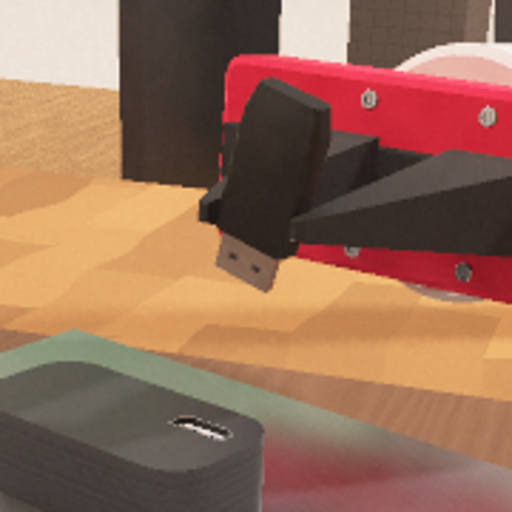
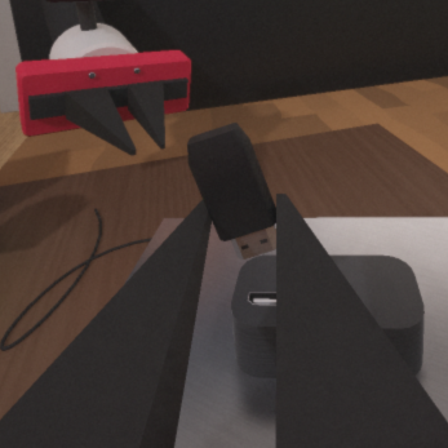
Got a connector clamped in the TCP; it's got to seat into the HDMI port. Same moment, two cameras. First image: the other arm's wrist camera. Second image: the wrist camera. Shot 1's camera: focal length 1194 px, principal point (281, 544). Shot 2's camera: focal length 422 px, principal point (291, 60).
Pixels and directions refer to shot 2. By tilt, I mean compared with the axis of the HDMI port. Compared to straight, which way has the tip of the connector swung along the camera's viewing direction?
Toward the camera
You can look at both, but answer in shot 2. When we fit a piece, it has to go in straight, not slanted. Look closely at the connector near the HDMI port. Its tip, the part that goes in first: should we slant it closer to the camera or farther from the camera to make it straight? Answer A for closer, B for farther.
B
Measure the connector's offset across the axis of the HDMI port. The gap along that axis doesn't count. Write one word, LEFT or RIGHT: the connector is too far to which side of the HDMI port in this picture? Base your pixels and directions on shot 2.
LEFT
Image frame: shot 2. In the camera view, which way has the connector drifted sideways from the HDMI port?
To the left
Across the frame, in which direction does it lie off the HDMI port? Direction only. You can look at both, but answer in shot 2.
left
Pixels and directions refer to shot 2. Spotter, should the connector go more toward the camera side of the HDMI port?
No
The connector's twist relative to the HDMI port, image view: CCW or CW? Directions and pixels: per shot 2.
CCW
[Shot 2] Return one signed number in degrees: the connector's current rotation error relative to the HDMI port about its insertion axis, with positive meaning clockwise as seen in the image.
-6
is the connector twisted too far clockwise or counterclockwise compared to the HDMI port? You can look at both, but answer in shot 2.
counterclockwise
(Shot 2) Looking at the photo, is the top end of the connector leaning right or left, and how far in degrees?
Left, 16°
